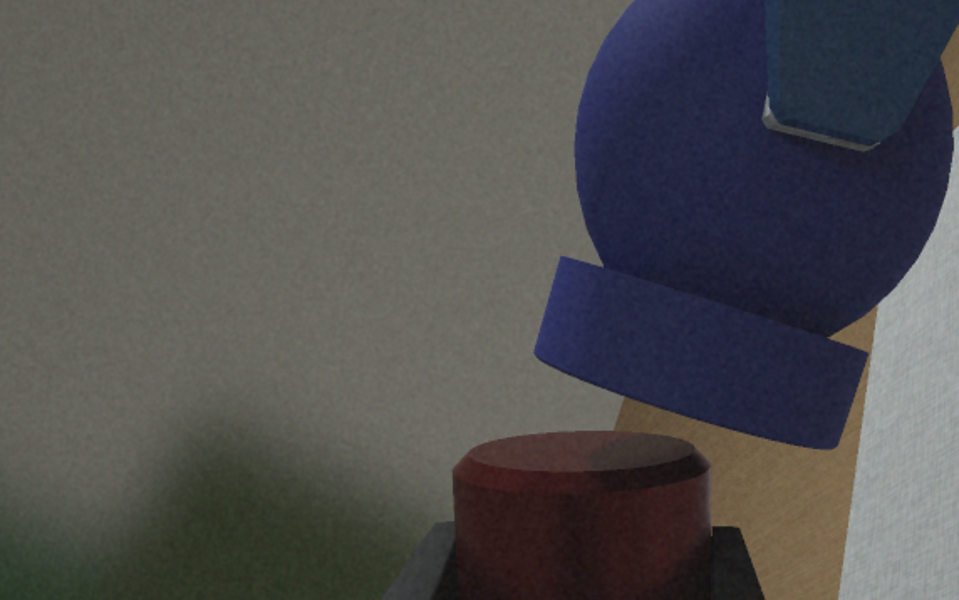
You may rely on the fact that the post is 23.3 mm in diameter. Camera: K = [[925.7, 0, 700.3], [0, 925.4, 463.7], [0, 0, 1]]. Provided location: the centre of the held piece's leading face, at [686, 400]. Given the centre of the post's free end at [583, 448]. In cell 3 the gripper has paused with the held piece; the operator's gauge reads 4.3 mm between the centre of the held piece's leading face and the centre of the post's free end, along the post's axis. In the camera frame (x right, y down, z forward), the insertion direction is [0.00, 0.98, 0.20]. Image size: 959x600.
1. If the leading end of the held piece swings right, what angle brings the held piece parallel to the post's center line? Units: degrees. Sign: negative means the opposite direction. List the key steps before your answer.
Leading end at [686, 400]
20 mm back along its center line: [753, 182]
If it were straight, that would be at [685, 170]
The difference has a component of 68.4 px right
At about 11.41 px/mm, that's 68.4 / 11.41 = 6.0 mm
Its rear end leans asin(6.0 / 20) = 17° that way, so its leading end points left
Answer: 17
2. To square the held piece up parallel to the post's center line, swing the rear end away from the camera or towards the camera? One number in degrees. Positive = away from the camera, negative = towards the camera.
-1
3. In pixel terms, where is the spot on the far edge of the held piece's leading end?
[678, 385]
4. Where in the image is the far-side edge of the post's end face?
[588, 430]
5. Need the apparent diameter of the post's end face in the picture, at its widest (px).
226
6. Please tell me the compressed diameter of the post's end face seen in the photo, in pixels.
40
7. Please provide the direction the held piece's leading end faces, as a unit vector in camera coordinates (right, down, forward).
[-0.30, 0.94, 0.15]
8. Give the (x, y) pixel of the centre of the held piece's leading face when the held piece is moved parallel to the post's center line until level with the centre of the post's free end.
[686, 446]
